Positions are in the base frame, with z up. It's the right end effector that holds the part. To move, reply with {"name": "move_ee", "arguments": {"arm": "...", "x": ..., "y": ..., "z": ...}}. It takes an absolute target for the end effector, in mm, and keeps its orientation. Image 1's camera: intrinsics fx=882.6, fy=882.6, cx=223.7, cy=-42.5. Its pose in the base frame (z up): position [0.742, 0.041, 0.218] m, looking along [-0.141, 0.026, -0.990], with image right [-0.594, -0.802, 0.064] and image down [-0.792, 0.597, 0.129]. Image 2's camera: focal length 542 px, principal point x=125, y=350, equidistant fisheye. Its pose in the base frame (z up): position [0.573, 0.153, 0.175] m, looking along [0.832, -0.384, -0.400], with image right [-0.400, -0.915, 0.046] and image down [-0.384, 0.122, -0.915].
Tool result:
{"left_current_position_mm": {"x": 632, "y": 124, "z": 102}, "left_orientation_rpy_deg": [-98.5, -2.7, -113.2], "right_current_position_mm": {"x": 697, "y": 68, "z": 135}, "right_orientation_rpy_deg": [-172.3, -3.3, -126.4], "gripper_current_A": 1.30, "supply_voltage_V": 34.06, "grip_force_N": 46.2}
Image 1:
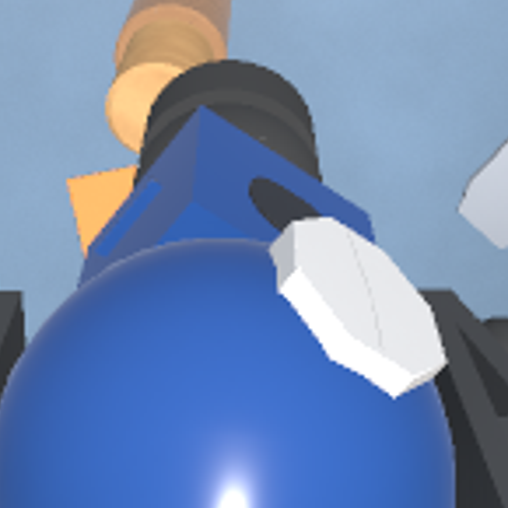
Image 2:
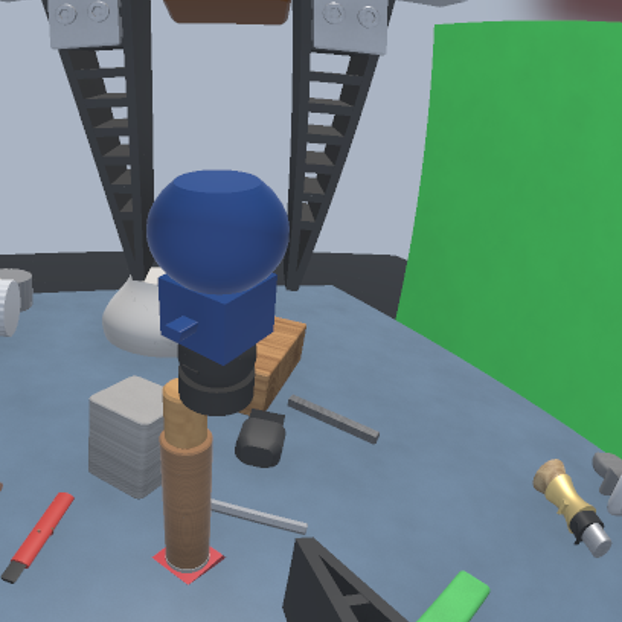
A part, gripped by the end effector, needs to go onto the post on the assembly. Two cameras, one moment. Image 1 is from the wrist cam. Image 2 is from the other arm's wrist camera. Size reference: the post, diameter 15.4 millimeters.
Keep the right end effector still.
{"name": "move_ee", "arguments": {"arm": "right", "x": 697, "y": 68, "z": 135}}
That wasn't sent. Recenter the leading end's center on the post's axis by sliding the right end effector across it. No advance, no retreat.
{"name": "move_ee", "arguments": {"arm": "right", "x": 706, "y": 75, "z": 134}}
